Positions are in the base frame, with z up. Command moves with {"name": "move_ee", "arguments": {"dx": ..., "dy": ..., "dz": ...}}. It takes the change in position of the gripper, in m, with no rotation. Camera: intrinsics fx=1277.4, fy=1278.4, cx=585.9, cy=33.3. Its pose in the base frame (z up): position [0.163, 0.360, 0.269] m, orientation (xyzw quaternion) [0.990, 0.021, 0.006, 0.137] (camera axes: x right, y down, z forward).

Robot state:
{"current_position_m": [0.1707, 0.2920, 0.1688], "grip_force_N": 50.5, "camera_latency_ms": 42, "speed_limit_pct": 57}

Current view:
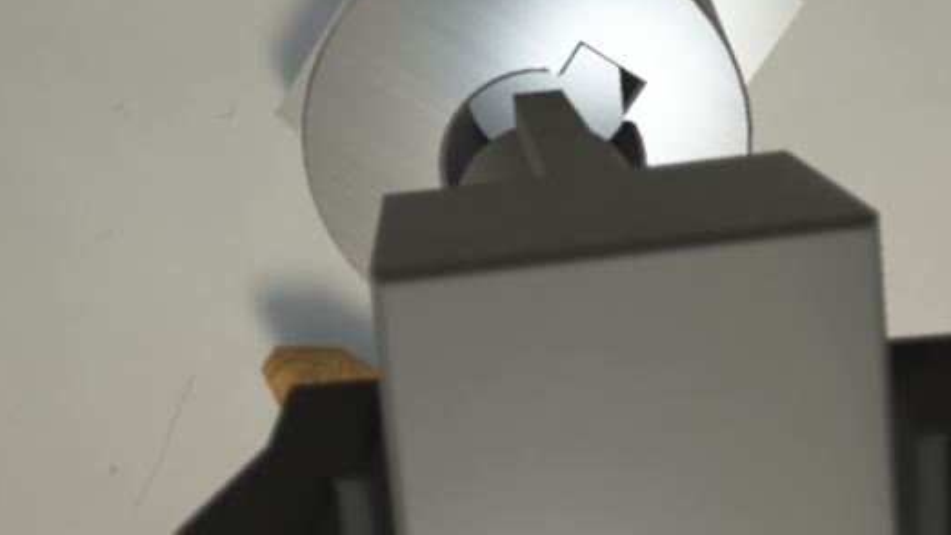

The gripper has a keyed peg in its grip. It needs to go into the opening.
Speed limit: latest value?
57%

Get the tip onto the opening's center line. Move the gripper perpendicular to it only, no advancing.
{"name": "move_ee", "arguments": {"dx": -0.0013, "dy": 0.0006, "dz": 0.0000}}

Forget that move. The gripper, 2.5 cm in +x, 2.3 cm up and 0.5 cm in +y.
{"name": "move_ee", "arguments": {"dx": 0.0250, "dy": 0.0050, "dz": 0.0230}}
